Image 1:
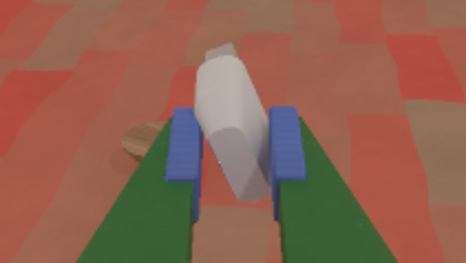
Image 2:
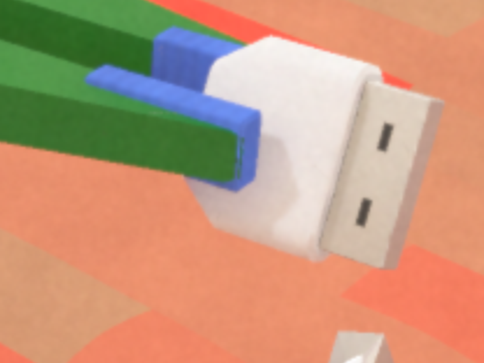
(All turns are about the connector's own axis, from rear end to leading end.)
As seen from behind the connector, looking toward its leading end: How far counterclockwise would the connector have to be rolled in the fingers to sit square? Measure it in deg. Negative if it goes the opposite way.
-22
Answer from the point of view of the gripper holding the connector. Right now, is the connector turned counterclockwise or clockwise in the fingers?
counterclockwise
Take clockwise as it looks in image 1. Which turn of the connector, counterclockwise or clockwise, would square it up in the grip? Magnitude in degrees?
clockwise, 22°
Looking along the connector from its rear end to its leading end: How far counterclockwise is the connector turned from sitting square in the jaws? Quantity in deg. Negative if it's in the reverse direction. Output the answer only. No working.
+22
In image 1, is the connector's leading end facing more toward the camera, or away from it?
away
